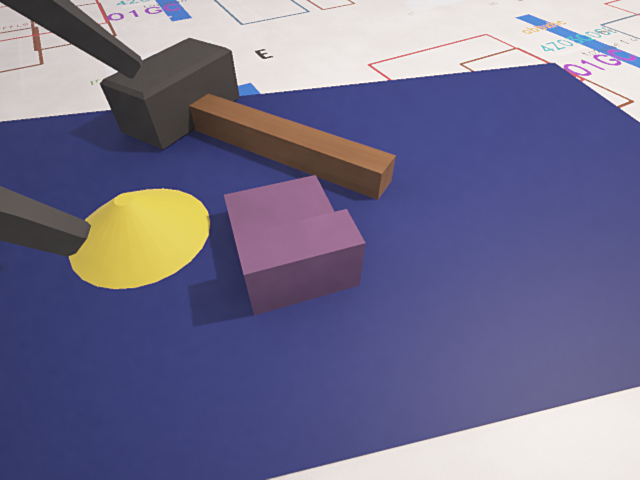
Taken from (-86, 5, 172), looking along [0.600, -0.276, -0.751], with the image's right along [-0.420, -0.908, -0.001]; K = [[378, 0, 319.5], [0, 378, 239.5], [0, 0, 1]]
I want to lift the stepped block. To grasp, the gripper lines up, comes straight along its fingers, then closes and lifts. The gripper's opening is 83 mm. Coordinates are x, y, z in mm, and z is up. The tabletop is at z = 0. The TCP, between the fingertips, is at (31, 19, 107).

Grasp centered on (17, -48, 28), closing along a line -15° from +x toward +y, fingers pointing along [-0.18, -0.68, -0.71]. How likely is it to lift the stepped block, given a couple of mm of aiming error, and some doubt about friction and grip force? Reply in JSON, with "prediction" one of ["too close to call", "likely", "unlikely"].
{"prediction": "likely"}
